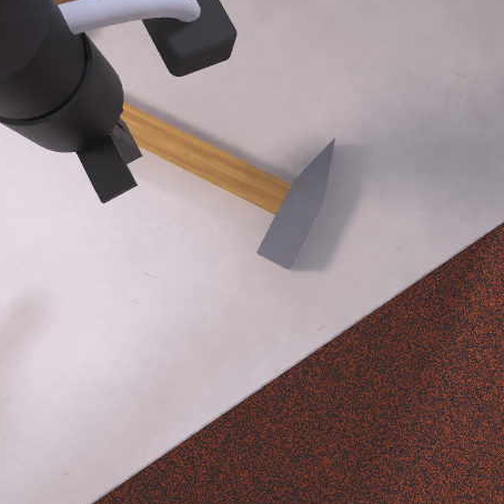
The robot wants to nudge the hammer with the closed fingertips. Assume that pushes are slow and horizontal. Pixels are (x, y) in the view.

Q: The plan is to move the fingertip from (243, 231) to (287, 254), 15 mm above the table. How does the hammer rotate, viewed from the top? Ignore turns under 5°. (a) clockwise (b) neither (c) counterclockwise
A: c
